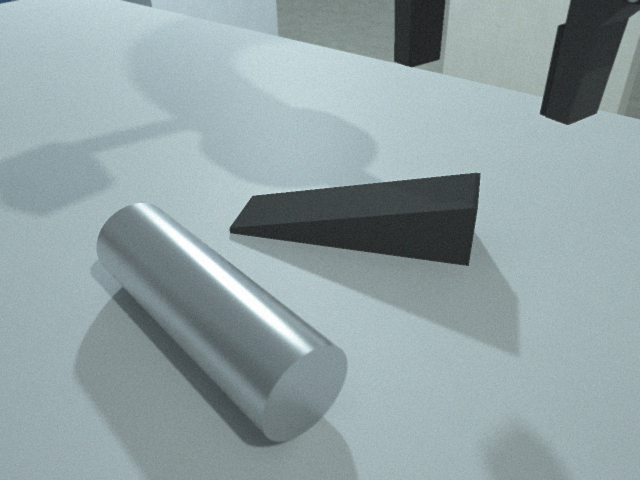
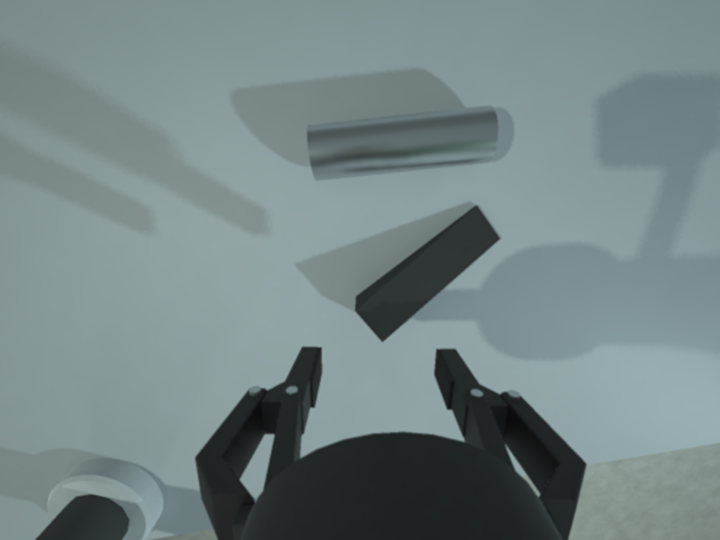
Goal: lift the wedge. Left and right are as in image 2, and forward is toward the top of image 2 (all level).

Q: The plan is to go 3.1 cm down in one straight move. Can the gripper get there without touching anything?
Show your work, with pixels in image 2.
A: Path of the gripper's tip: (378, 360) to (376, 334)
Height above the table: 7.2 cm to 4.1 cm
Nothing is in the way.
Answer: Yes
